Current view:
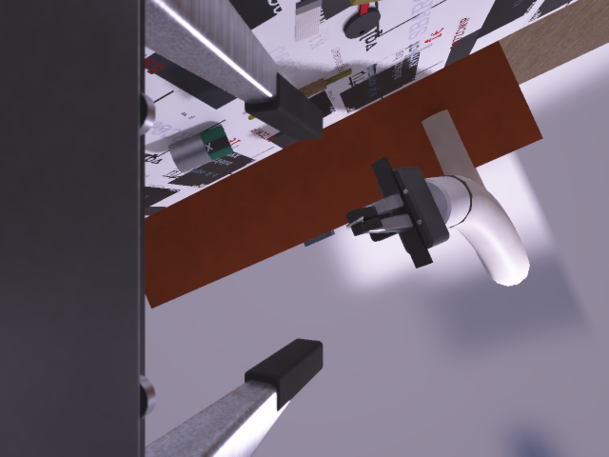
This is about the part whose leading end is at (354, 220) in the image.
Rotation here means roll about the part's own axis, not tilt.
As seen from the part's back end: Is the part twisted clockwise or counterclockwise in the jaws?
clockwise
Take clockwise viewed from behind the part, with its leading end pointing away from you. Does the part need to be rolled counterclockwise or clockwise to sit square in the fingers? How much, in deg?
counterclockwise, 10°
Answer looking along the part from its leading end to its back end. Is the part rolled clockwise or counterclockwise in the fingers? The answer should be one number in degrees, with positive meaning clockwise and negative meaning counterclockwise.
-10
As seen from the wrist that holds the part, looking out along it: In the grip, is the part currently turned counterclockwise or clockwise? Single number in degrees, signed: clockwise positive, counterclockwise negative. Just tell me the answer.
10
